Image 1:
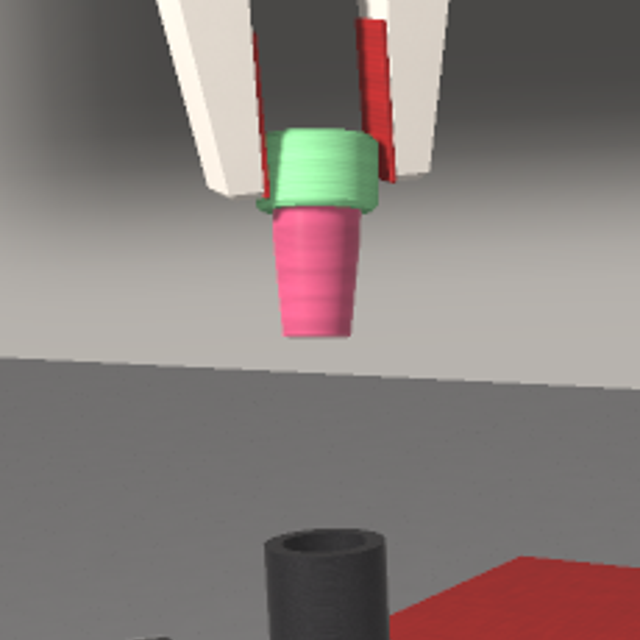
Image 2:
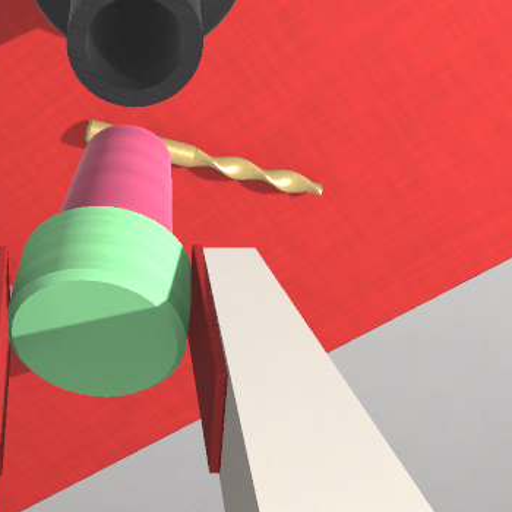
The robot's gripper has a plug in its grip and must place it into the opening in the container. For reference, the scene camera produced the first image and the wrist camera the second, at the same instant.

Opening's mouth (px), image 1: [324, 542]
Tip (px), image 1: [316, 336]
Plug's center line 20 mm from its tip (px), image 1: [316, 228]
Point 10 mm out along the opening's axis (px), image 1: [322, 491]
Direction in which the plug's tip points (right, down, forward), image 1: [0.00, 0.99, 0.11]
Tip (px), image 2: [127, 161]
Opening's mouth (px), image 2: [134, 44]
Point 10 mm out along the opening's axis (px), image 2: [134, 69]
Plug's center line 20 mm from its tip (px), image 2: [110, 251]
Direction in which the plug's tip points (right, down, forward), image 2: [0.13, -0.72, 0.68]
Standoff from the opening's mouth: 39.5 mm
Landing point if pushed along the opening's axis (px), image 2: [129, 48]
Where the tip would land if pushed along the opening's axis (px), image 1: [327, 540]
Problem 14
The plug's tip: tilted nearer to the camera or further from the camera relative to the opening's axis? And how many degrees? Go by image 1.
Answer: 10° nearer
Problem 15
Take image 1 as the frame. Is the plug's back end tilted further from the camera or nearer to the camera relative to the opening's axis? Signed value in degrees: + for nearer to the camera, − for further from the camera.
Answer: -10
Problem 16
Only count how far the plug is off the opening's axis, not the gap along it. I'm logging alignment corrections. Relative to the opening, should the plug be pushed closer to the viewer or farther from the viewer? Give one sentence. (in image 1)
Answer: It should be pushed closer to the viewer.
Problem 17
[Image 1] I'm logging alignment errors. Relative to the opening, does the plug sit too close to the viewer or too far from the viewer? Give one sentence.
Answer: It sits too far from the viewer.
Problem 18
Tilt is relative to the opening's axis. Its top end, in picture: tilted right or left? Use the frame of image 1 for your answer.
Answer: right
